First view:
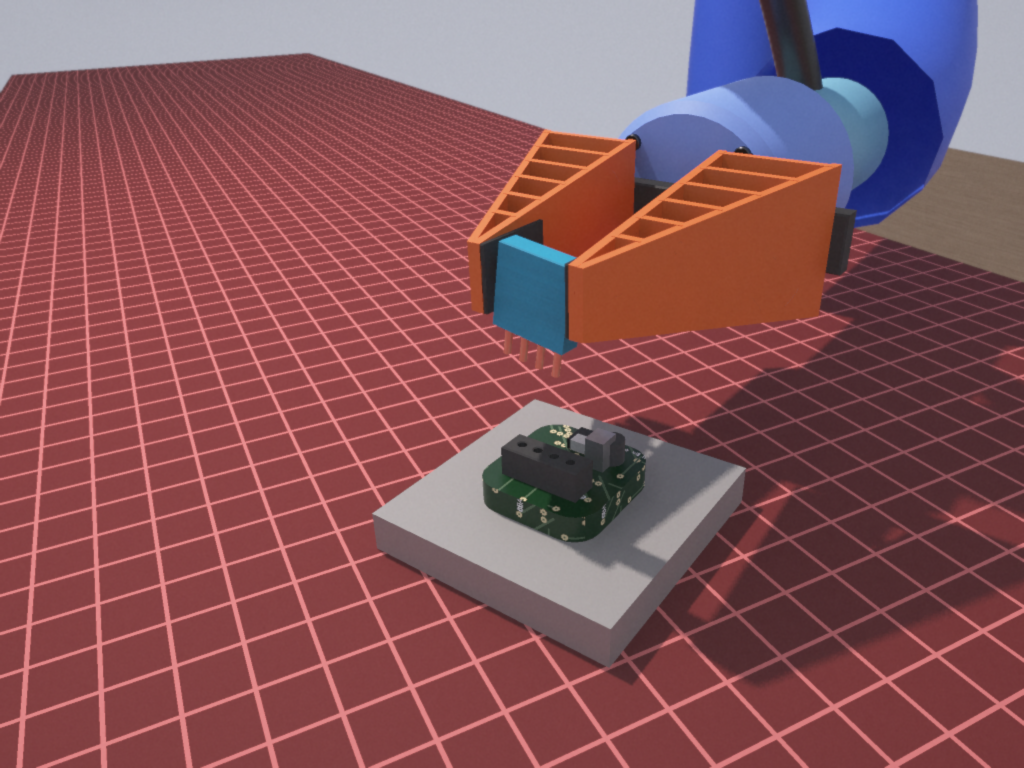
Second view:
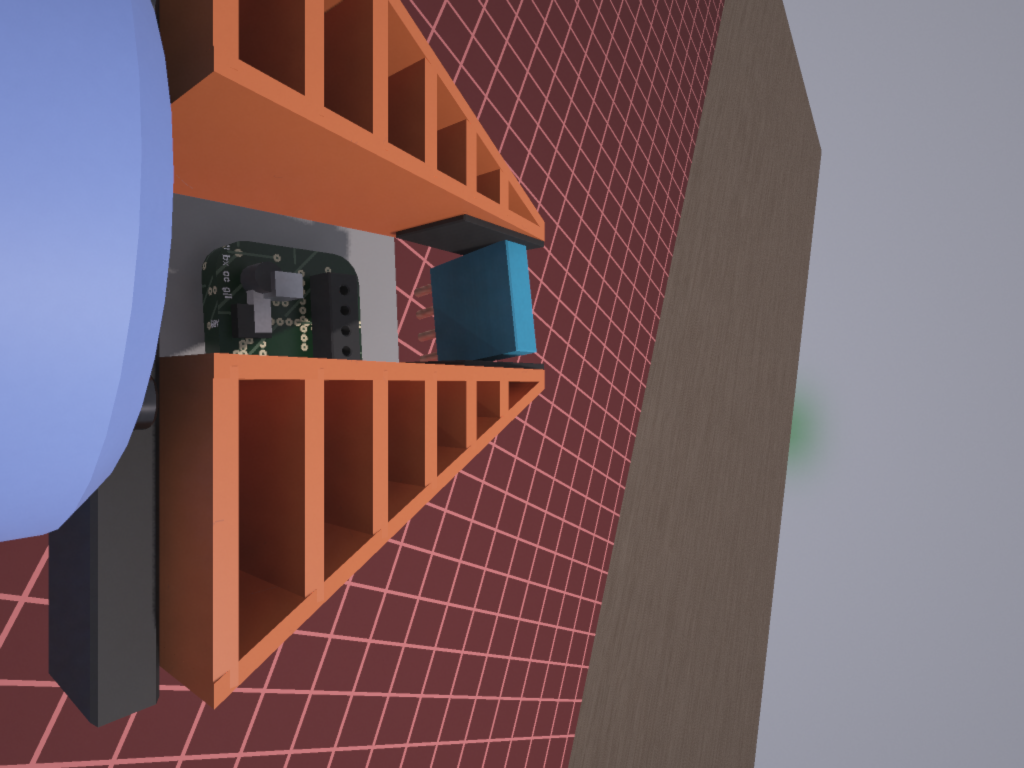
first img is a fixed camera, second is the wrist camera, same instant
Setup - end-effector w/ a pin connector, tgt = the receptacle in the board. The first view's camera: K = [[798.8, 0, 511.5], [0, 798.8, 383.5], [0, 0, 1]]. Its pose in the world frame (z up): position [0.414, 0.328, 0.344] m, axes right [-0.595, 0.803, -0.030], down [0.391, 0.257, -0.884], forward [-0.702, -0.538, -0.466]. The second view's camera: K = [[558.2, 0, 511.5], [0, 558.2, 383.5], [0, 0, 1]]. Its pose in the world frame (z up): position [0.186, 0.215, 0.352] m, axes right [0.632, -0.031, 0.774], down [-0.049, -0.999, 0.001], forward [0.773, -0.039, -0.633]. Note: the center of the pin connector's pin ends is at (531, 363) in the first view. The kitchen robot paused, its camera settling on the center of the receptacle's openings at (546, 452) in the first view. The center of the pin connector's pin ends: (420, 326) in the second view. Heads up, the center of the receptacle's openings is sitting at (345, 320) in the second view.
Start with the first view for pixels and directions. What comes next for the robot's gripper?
Tilt the pin connector's rear end 6° left and 4° away from the camera, pivoting on its tip. Roll it 3° counterclockwise, as seen from its rear end. Move the pin connector 3.5 mm right. Then guide it straight in.
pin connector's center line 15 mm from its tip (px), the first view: (536, 309)
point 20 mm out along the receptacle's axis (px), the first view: (545, 385)
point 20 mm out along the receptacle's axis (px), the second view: (396, 314)
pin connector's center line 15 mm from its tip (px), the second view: (467, 312)
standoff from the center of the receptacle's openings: 25.9 mm
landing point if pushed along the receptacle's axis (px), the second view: (352, 332)
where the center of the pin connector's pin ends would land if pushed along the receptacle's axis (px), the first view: (532, 452)
